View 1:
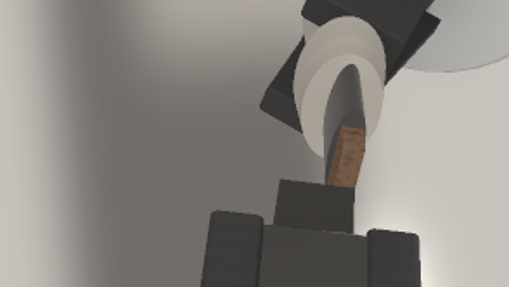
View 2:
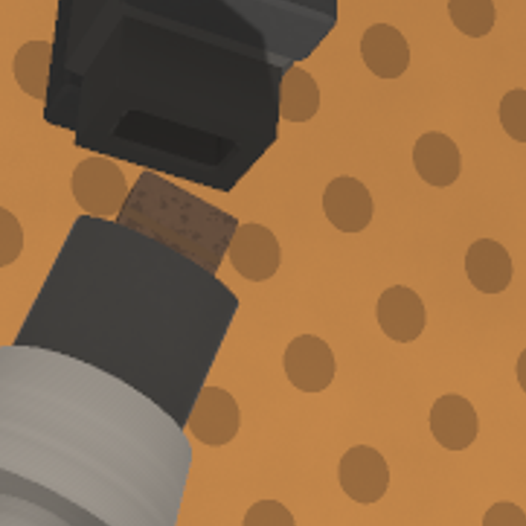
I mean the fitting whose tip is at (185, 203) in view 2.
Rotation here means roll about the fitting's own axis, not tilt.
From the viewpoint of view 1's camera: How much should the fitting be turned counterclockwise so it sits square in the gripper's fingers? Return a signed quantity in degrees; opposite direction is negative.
-9
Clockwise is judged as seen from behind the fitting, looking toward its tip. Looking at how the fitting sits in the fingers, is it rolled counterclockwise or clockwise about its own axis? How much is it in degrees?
clockwise, 9°
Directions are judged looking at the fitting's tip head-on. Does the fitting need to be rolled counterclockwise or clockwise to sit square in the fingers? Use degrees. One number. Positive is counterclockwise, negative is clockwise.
-9
